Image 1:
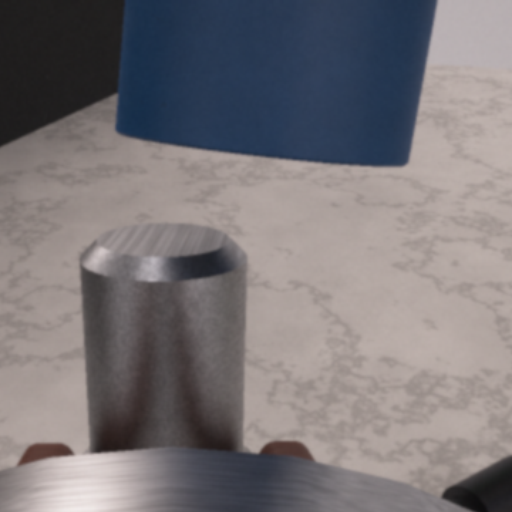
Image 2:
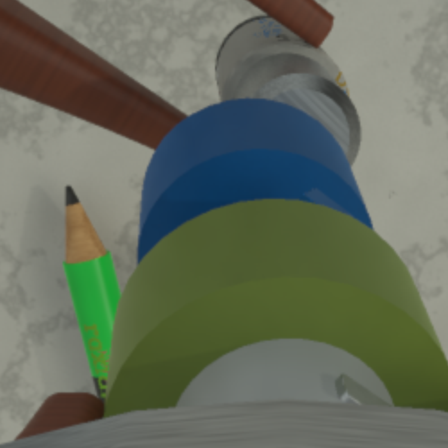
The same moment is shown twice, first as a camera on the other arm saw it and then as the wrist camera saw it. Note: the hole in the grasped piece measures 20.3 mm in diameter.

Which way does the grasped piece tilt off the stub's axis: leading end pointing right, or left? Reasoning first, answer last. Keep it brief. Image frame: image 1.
Leading end at [260, 148]
10 mm back along its center line: [273, 46]
If it were straight, that would be at [263, 45]
The difference has a component of 10.8 px right
At about 10.06 px/mm, that's 10.8 / 10.06 = 1.1 mm
Its rear end leans asin(1.1 / 10) = 6° that way, so its leading end points left
Answer: Left
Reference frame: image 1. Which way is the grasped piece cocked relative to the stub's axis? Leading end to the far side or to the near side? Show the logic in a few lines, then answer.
Leading end at [260, 148]
10 mm back along its center line: [273, 46]
If it were straight, that would be at [263, 45]
The difference has a component of 0.8 px to the far side
At about 0.78 px/mm, that's 0.8 / 0.78 = 1.0 mm
Its rear end leans asin(1.0 / 10) = 6° that way, so its leading end points to the near side
Answer: Near side
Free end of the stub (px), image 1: [163, 238]
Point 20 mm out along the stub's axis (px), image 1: [160, 47]
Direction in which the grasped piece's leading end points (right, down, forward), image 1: [-0.10, 0.95, 0.29]
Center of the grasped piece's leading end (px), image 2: [248, 200]
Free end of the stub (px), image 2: [300, 138]
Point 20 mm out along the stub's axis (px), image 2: [314, 168]
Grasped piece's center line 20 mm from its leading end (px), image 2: [258, 262]
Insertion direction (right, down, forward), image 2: [-0.08, -0.33, 0.94]
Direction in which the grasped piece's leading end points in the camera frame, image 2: [-0.09, -0.46, 0.88]
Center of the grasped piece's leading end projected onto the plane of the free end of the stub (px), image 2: [245, 183]
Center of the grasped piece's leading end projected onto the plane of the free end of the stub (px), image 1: [257, 244]
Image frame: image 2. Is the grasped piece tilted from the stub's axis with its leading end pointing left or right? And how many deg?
1° left
